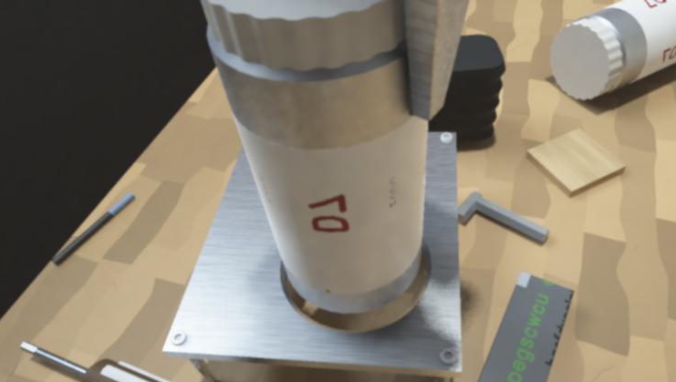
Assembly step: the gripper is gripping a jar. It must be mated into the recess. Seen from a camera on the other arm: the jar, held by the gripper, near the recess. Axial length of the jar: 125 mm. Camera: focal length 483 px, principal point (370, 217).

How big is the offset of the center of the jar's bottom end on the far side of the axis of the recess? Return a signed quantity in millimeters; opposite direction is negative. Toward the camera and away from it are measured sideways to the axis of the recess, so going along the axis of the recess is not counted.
-6.0

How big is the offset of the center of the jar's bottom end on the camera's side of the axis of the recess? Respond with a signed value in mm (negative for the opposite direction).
6.0

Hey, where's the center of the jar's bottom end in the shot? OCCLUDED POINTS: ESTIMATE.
(353, 255)

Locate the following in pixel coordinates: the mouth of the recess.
(355, 262)

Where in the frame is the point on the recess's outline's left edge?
(284, 272)

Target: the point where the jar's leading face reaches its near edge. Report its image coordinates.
(360, 310)

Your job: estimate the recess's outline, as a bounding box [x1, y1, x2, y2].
[284, 208, 426, 328]

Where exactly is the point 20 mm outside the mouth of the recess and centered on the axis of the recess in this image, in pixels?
(351, 237)

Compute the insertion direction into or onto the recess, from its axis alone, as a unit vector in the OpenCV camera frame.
[0.05, 0.64, 0.77]

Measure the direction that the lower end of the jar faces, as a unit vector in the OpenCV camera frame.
[0.05, 0.64, 0.77]

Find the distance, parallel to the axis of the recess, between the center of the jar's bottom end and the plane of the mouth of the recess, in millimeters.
15.0 mm

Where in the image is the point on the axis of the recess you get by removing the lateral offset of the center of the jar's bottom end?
(352, 244)

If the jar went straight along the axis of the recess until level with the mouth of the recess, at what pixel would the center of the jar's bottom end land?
(355, 273)

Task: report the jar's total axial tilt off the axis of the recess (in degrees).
0.0°
